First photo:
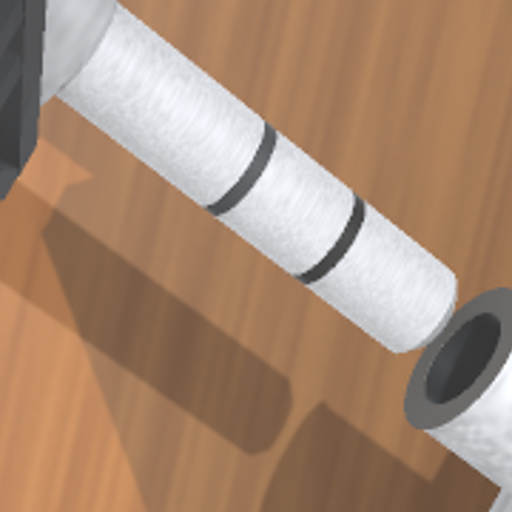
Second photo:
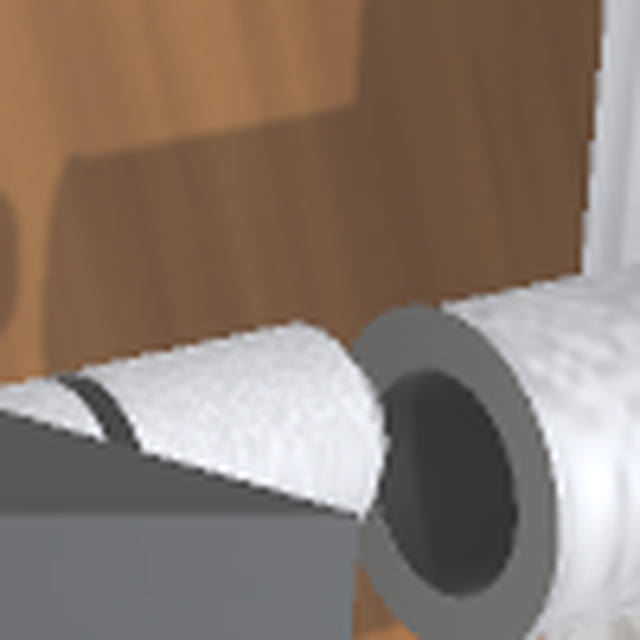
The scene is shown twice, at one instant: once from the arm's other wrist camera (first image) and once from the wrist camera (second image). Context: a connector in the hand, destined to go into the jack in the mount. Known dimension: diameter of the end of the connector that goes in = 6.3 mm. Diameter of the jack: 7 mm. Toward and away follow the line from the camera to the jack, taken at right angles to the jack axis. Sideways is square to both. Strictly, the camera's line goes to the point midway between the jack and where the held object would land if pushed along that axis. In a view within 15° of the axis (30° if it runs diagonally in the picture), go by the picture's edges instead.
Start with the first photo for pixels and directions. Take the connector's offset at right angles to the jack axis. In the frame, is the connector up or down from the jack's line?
It's up from the line in the frame.
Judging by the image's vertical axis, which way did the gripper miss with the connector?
Up
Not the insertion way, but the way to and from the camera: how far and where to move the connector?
3 mm closer to the camera
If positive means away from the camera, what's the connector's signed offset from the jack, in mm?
+3 mm
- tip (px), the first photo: (431, 319)
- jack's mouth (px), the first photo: (462, 358)
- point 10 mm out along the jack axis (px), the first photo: (350, 272)
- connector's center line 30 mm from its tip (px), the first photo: (70, 36)
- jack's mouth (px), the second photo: (443, 482)
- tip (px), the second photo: (339, 423)
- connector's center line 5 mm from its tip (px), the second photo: (201, 454)
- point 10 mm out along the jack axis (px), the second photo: (165, 548)
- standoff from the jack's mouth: 2 mm
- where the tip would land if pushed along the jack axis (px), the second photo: (400, 409)
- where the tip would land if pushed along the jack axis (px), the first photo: (455, 338)
